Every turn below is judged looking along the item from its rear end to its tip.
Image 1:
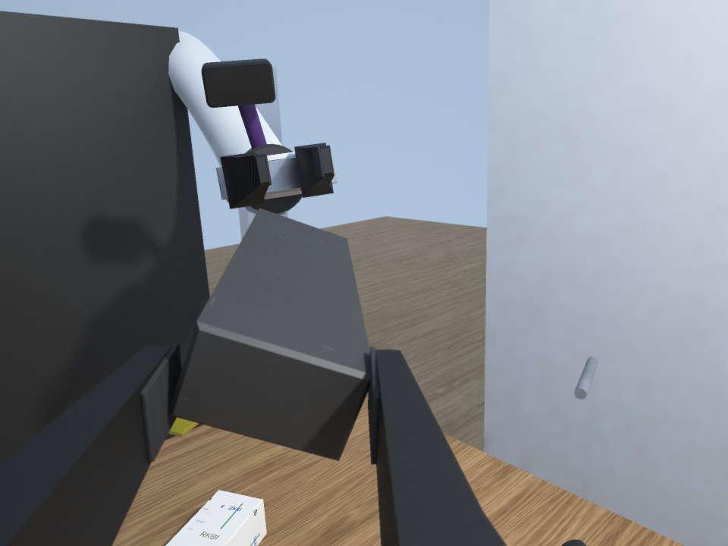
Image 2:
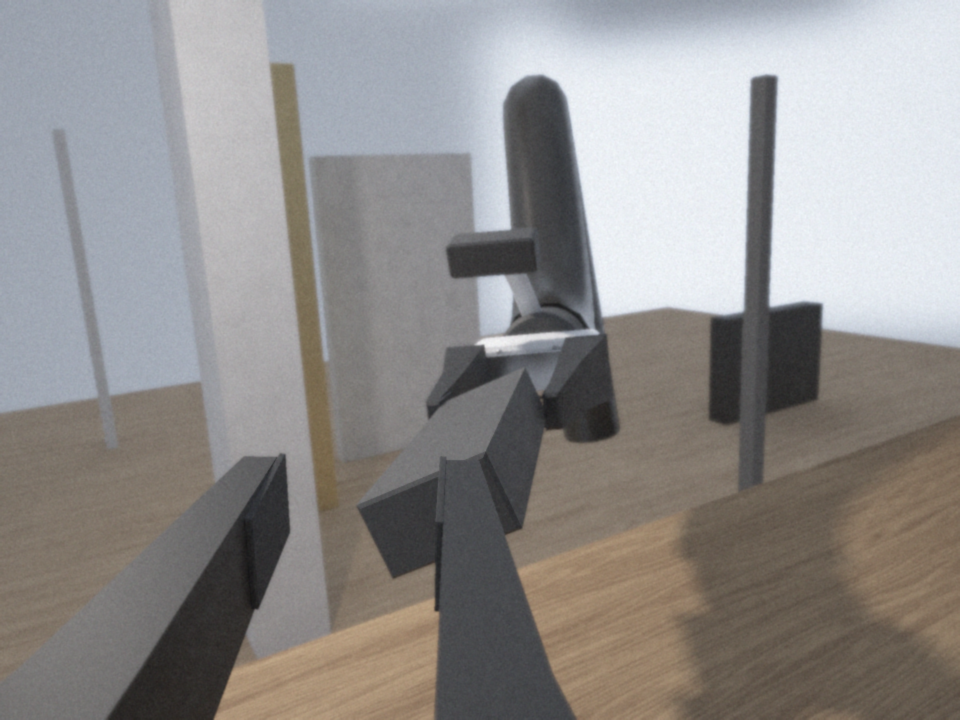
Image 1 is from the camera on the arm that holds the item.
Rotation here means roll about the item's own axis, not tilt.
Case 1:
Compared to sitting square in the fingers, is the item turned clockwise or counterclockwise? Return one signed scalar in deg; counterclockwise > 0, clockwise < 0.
-19
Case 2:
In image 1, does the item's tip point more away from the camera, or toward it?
Away
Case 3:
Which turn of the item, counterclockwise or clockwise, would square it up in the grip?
Counterclockwise
